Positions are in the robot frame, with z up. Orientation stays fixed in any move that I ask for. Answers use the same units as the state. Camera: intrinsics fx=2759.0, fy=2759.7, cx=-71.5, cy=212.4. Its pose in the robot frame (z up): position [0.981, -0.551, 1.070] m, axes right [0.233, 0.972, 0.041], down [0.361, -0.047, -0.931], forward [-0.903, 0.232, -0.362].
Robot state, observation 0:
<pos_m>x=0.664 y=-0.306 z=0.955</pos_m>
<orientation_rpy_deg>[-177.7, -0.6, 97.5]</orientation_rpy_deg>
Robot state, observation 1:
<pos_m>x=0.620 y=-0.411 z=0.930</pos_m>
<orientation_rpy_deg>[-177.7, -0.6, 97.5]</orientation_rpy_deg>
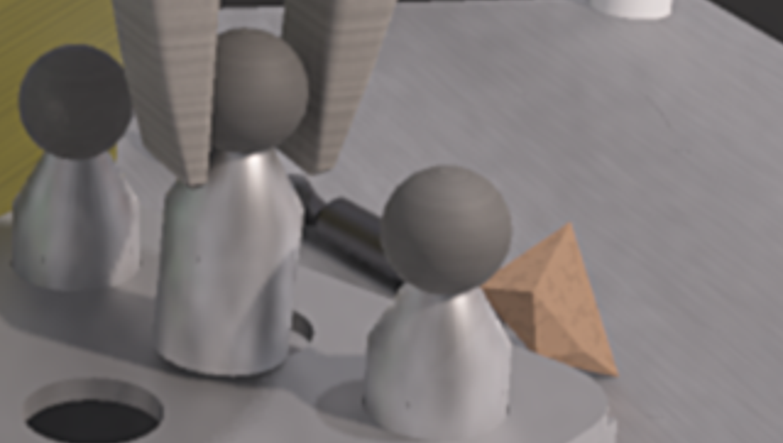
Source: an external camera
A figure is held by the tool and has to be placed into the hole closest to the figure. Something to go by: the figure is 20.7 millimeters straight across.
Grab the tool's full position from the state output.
x=0.620 y=-0.411 z=0.930
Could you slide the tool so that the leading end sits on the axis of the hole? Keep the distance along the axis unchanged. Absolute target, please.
x=0.614 y=-0.405 z=0.931
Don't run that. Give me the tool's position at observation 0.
x=0.664 y=-0.306 z=0.955
